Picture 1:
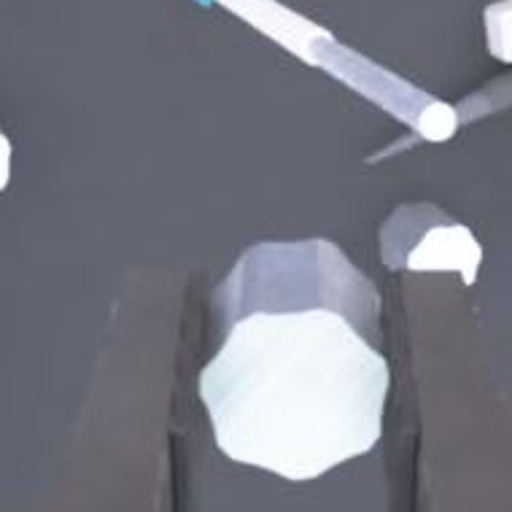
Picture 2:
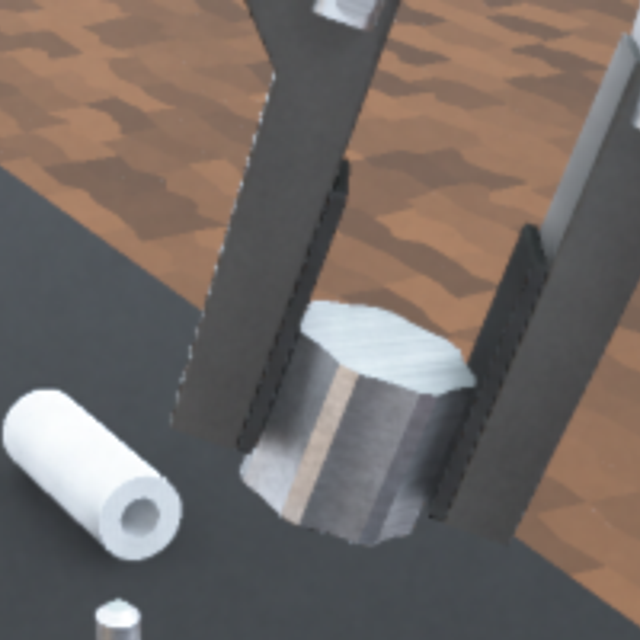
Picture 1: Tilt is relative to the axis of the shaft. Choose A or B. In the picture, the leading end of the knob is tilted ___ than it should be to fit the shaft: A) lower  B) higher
B
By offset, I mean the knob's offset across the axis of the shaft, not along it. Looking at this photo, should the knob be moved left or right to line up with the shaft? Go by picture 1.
It should be moved right.
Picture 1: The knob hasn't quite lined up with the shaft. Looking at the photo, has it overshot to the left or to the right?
It has overshot to the left.
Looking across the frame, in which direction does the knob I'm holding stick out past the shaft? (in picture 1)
To the left.
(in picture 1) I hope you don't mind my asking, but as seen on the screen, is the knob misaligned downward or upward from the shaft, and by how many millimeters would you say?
Downward, 23.7 mm
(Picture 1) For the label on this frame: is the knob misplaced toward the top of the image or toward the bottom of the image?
Bottom
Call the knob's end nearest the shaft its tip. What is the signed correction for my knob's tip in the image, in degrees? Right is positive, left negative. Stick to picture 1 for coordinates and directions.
-15°
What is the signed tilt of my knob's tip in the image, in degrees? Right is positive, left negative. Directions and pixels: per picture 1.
15°
